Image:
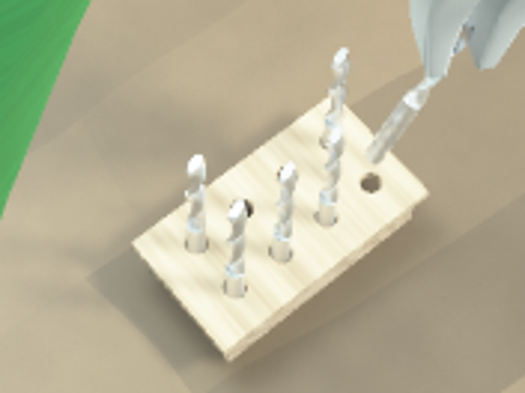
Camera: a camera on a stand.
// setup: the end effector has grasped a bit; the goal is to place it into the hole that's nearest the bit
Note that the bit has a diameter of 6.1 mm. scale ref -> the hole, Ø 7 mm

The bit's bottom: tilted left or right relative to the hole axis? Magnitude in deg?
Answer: Left, 17.9 degrees
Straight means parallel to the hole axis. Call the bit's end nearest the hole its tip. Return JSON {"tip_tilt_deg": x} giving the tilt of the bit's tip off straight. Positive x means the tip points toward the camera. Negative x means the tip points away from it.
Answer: {"tip_tilt_deg": 11.2}
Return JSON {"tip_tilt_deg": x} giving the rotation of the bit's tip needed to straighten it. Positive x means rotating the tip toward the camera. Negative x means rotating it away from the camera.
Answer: {"tip_tilt_deg": -11.2}
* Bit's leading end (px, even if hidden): (372, 157)
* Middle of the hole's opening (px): (370, 182)
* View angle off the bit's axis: 42.5 degrees
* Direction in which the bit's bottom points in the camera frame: [-0.33, 0.68, 0.66]
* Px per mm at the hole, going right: 3.2
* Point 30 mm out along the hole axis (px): (377, 136)
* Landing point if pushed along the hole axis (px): (369, 180)
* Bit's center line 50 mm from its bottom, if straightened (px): (384, 75)
